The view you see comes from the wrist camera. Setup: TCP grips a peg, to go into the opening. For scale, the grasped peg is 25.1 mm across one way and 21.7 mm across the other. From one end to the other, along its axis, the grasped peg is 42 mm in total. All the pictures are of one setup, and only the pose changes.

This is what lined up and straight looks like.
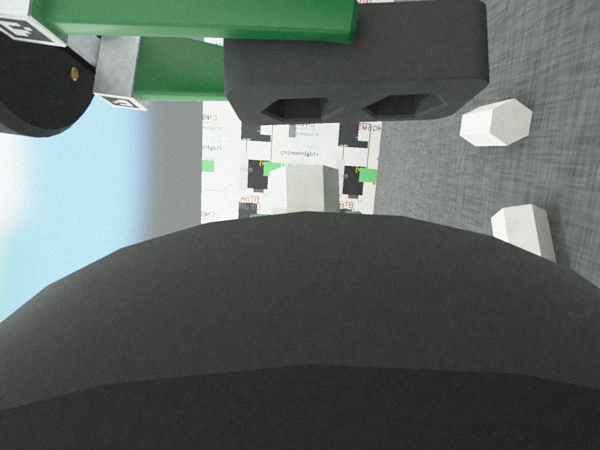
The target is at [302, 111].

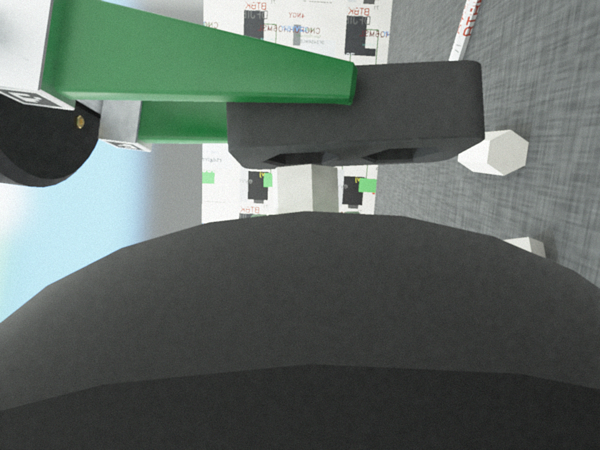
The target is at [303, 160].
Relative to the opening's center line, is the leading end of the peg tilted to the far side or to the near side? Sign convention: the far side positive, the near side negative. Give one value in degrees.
0
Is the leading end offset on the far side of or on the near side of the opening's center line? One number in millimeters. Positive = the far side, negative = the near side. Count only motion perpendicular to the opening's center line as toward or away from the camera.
-4
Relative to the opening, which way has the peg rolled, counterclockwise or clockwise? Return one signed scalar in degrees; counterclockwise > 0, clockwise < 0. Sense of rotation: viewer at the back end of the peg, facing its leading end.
19
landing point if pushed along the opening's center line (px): [303, 158]
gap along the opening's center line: 5 mm

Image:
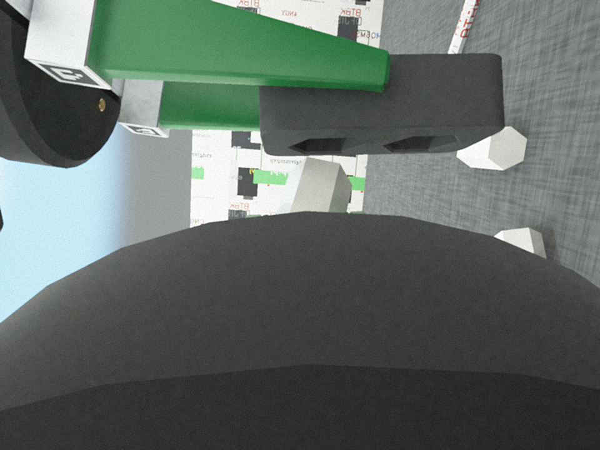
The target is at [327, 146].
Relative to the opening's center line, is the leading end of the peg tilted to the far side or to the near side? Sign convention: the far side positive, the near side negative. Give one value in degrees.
33
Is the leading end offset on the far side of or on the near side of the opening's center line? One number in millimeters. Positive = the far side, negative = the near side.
1
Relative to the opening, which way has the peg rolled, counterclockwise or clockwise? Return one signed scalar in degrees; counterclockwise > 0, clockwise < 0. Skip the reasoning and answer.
3
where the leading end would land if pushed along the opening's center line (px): [319, 147]
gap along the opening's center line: 12 mm

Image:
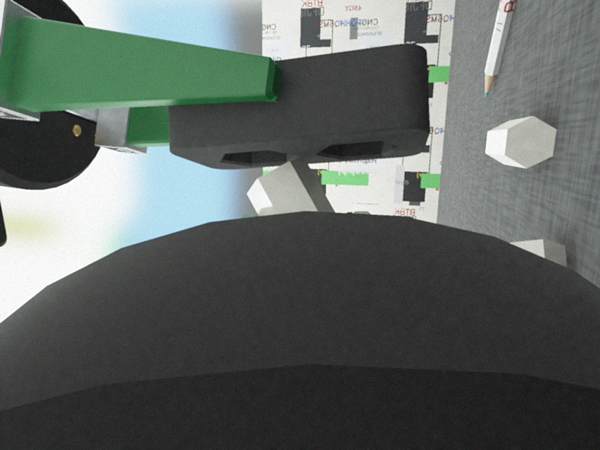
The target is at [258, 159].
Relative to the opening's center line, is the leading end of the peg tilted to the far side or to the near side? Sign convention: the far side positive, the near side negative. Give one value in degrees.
9
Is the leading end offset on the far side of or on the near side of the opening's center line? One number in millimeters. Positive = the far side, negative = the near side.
-1
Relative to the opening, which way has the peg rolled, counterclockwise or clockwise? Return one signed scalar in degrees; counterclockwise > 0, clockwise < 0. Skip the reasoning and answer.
-12
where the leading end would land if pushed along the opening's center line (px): [276, 158]
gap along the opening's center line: 7 mm

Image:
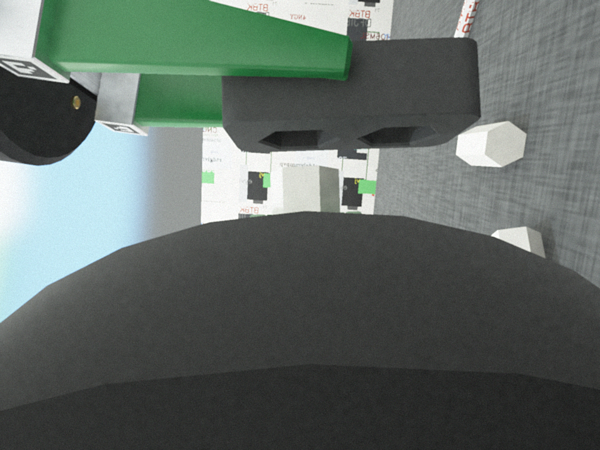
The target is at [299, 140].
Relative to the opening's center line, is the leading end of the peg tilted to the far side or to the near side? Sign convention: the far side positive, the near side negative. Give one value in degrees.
-2
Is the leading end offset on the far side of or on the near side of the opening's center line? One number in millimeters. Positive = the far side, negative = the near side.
-4
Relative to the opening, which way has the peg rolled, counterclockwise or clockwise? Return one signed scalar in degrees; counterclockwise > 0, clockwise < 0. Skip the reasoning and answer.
7
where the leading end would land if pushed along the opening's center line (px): [303, 137]
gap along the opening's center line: 12 mm

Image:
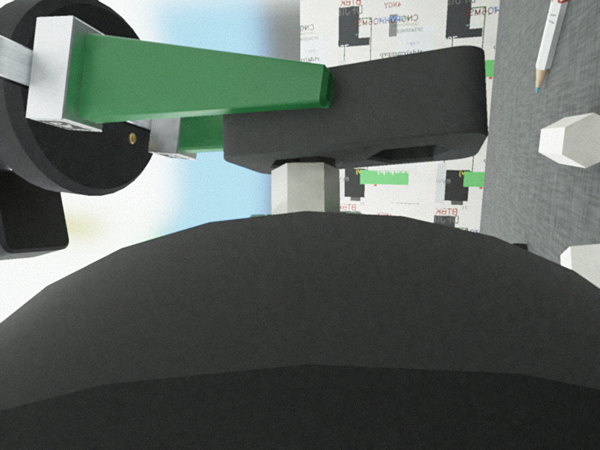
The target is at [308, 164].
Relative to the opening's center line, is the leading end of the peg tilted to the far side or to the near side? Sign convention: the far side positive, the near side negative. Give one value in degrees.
5
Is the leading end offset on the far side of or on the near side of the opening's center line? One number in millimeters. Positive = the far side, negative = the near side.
-2
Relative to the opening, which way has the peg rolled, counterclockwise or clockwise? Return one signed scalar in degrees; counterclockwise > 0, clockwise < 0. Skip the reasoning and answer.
-17
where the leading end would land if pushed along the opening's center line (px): [305, 163]
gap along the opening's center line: 3 mm

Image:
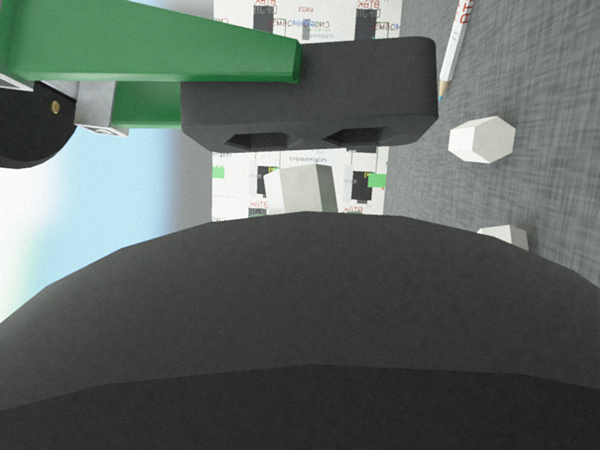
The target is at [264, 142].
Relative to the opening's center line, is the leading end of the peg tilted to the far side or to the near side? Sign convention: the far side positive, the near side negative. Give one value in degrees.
0
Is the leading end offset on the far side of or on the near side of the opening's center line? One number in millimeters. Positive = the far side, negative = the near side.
-5
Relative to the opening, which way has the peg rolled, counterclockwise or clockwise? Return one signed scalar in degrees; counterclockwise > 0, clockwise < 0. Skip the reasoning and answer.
-3
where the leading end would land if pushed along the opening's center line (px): [296, 138]
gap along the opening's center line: 12 mm

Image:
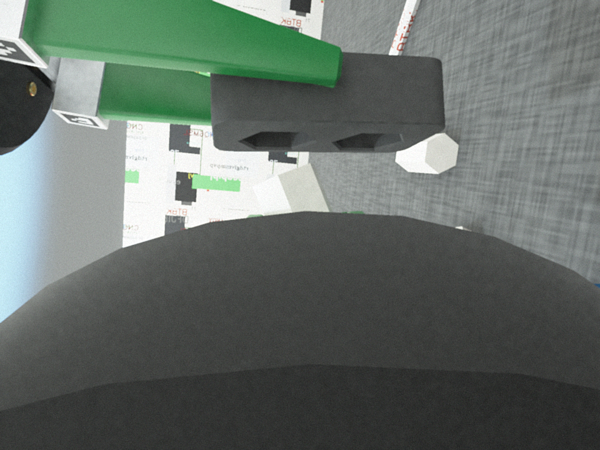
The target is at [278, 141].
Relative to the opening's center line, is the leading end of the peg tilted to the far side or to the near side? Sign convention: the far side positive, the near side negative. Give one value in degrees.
-6
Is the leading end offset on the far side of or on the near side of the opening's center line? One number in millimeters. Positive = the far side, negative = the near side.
-11
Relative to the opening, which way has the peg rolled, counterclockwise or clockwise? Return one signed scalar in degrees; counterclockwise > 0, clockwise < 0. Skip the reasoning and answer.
-9
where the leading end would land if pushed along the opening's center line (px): [282, 133]
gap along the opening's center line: 15 mm
